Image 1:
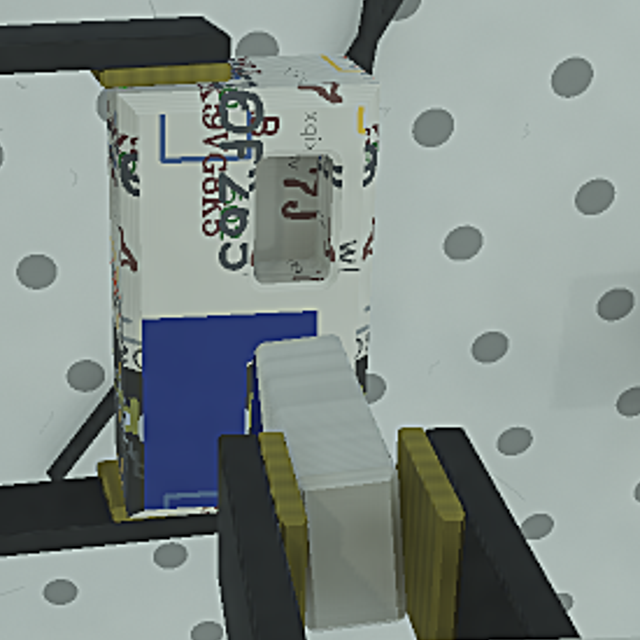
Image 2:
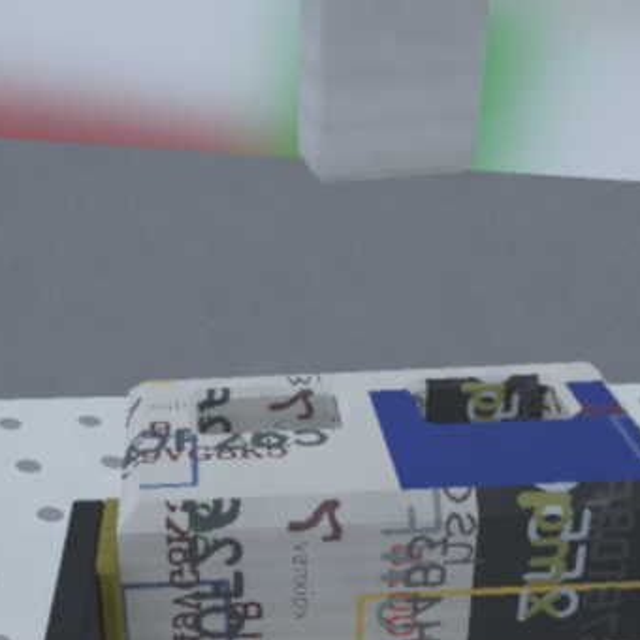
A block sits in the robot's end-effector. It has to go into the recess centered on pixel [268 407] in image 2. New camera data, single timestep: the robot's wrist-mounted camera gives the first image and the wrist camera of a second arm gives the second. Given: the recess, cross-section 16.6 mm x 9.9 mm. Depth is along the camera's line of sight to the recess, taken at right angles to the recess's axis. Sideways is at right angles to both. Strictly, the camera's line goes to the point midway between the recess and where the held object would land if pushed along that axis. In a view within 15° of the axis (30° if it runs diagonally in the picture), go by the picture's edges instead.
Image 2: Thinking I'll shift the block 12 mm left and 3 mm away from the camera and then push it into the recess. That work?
Not yet. Swing the block's back end 4° away from the camera, pivoting on its tip. Roll it 6° clockwise, as seen from its back end. Then make that move, and guide it straight in.
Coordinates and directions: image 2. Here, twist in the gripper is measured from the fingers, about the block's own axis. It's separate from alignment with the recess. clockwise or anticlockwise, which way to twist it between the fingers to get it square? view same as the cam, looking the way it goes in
clockwise
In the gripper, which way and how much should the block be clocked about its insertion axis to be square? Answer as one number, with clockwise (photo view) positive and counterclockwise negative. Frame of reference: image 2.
6°
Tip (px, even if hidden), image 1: (302, 402)
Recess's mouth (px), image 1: (294, 222)
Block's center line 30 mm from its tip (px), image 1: (347, 542)
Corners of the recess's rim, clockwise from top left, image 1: (256, 159), (335, 156), (331, 283), (254, 286)
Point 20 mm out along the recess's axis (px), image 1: (329, 274)
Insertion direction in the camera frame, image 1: [-0.09, -0.37, 0.93]
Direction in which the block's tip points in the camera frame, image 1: [-0.02, -0.37, 0.93]
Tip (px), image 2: (384, 165)
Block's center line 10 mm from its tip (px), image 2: (389, 61)
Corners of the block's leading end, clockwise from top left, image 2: (307, 159), (441, 148), (464, 171), (323, 182)
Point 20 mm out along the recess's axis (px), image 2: (265, 239)
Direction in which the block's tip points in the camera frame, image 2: [0.03, 0.84, 0.54]
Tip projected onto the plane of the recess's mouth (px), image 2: (374, 421)
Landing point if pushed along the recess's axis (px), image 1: (257, 310)
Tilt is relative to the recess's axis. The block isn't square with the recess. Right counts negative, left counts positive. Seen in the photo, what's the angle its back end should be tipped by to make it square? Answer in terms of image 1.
-3°
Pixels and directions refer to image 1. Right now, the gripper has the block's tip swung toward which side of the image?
Right
